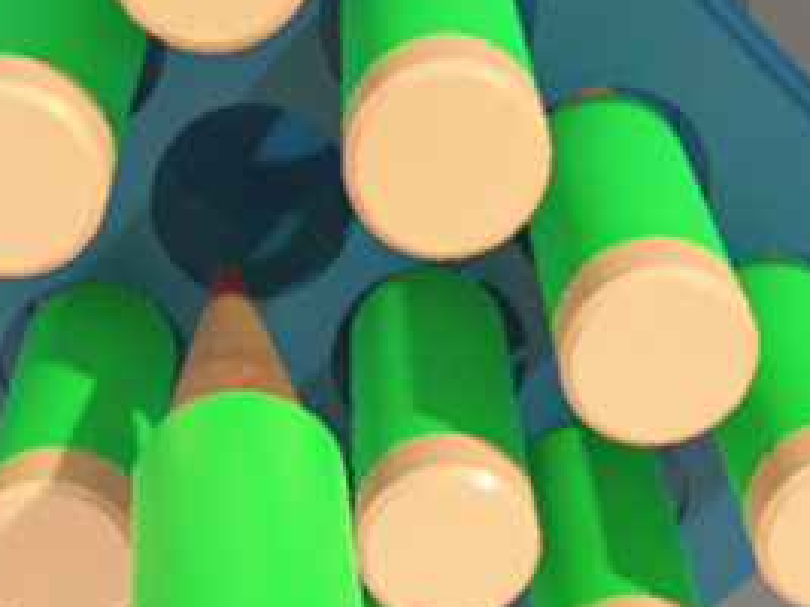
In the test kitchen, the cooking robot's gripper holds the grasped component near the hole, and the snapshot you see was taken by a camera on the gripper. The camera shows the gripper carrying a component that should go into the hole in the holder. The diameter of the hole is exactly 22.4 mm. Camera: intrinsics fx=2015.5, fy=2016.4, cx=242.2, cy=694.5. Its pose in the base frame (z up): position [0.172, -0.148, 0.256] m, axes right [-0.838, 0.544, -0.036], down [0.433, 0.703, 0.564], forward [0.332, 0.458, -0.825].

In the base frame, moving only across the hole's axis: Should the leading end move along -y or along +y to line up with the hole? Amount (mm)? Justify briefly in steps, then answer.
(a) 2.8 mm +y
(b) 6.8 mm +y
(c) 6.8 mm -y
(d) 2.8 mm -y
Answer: Move right ≈ 1.9 mm, along [-0.79, 0.62, 0.00]
Move farther from the camera ≈ 2.1 mm, along [0.62, 0.79, 0.00]
y: 1.9 × 0.62 + 2.1 × 0.79 = 2.8 mm
Answer: a
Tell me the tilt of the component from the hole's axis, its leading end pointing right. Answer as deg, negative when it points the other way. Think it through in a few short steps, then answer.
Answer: Leading end at (227, 275)
50 mm back along its center line: (243, 566)
If it were straight, that would be at (200, 529)
The difference has a component of 46.5 px right
At about 12.86 px/mm, that's 46.5 / 12.86 = 3.6 mm
Its back end leans asin(3.6 / 50) = 4° that way, so its leading end points left
Answer: -4
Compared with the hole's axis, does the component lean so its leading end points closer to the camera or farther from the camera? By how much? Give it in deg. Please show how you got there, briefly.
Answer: Leading end at (227, 275)
50 mm back along its center line: (243, 566)
If it were straight, that would be at (200, 529)
The difference has a component of 34.1 px farther from the camera
At about 11.13 px/mm, that's 34.1 / 11.13 = 3.1 mm
Its back end leans asin(3.1 / 50) = 4° that way, so its leading end points closer to the camera
Answer: Closer, 4 deg
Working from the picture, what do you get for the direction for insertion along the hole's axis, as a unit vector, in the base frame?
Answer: [0.00, 0.00, -1.00]
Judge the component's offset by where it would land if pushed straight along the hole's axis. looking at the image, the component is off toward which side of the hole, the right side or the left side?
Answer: the left side
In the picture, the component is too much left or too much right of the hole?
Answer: Too much left
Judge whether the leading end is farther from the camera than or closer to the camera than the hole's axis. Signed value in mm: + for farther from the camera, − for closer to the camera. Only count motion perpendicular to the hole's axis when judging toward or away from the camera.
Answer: -2.1
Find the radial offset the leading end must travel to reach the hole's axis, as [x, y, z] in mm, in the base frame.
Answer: [-0.1, 2.8, 0.0]
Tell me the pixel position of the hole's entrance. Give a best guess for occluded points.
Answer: (252, 204)
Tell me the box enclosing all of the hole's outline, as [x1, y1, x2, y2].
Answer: [150, 103, 354, 300]
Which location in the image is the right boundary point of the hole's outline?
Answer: (354, 215)
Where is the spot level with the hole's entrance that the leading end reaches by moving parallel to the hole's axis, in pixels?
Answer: (237, 184)
